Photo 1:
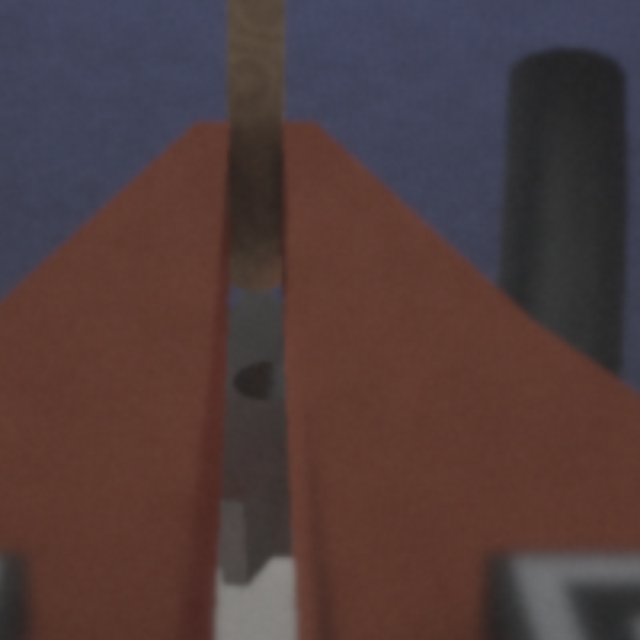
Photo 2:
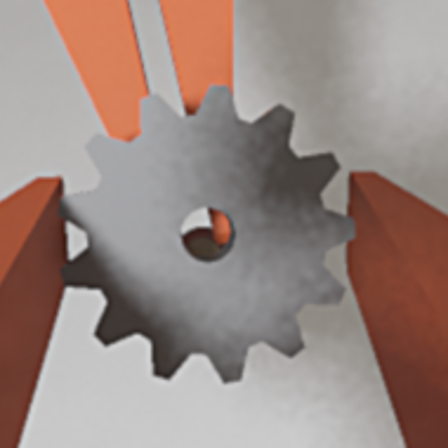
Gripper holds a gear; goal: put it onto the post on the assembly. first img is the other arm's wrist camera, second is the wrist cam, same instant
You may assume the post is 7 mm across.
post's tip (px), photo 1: [255, 279]
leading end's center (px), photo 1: [267, 380]
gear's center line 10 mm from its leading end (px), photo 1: [269, 446]
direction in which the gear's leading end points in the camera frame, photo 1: [-0.04, -0.92, -0.38]
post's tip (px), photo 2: [202, 257]
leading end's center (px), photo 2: [204, 230]
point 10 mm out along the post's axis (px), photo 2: [202, 258]
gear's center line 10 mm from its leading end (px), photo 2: [207, 234]
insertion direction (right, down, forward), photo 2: [-0.03, 0.06, 1.00]
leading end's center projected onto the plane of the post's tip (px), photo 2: [204, 232]
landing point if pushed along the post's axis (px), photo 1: [267, 294]
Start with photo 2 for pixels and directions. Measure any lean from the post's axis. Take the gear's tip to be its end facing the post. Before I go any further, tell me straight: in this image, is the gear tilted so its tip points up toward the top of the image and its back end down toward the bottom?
Yes
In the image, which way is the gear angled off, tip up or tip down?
Tip up
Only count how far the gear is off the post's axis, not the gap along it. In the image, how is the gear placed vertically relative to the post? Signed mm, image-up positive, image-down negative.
+4.6 mm
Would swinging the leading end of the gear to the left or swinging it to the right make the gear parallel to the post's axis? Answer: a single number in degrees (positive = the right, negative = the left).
3
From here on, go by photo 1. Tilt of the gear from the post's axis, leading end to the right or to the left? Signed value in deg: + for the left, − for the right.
2
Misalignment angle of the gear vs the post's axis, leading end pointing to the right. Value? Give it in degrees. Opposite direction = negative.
-2
